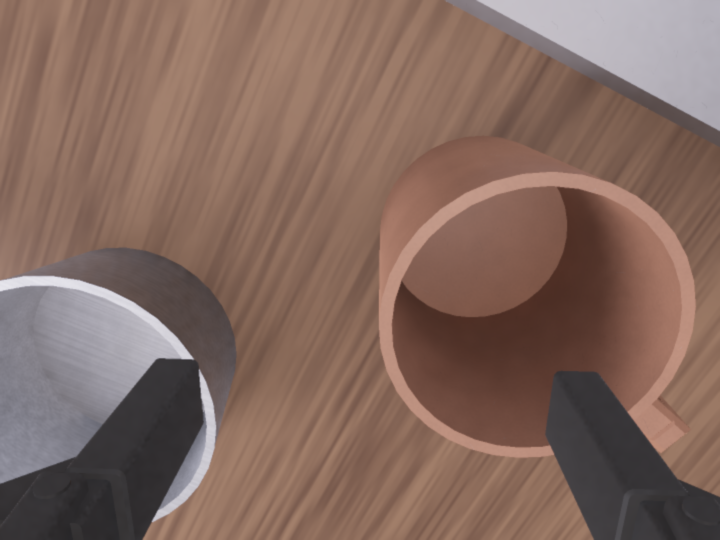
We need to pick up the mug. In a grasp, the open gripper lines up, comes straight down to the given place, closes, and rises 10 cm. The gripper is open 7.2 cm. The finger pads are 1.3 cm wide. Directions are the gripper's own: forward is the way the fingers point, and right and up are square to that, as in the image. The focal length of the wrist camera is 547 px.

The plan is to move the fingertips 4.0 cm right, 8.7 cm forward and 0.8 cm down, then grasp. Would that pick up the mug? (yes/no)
no
